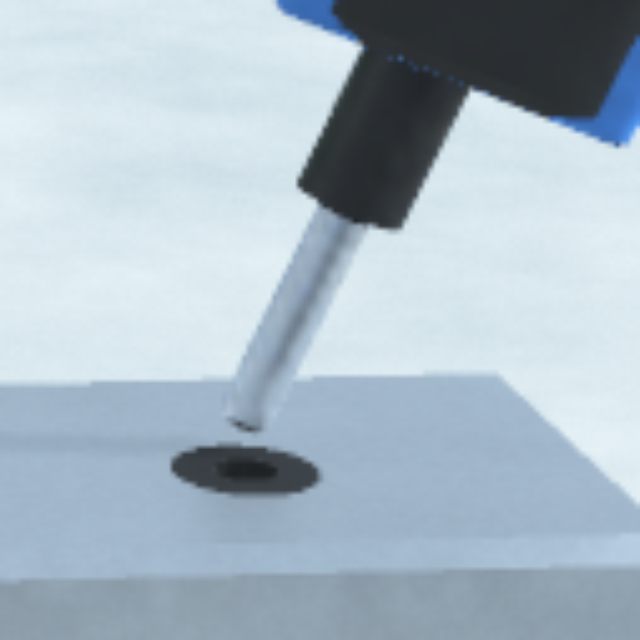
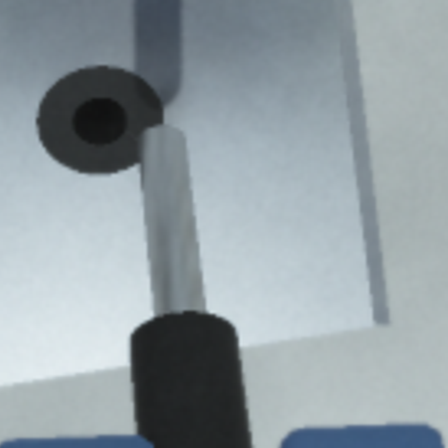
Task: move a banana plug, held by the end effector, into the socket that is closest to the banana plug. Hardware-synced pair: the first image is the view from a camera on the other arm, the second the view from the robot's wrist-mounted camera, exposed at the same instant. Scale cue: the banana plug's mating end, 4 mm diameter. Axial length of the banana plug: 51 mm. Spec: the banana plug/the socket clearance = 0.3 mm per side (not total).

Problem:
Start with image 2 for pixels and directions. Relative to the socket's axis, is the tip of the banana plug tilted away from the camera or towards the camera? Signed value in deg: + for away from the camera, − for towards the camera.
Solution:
-21
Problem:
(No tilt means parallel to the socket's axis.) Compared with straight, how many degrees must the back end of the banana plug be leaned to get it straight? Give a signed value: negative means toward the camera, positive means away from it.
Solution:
-21°
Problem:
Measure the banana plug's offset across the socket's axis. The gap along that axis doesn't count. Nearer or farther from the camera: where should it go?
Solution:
nearer
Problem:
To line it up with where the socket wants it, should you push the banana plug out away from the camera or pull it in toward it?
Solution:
Pull in
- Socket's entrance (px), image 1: (245, 470)
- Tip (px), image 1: (241, 424)
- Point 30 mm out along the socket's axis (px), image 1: (273, 67)
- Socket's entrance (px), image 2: (100, 121)
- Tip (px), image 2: (160, 134)
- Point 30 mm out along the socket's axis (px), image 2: (125, 379)
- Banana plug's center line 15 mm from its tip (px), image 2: (178, 301)
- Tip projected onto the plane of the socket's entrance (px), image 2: (158, 121)
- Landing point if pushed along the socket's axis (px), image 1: (239, 448)
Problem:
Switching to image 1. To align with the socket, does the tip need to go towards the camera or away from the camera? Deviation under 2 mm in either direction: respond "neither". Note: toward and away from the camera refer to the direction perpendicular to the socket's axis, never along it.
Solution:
Towards
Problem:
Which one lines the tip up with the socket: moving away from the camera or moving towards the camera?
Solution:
Towards
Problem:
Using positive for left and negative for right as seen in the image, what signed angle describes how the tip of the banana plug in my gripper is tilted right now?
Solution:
21°
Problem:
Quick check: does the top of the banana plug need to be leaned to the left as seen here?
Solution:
Yes.
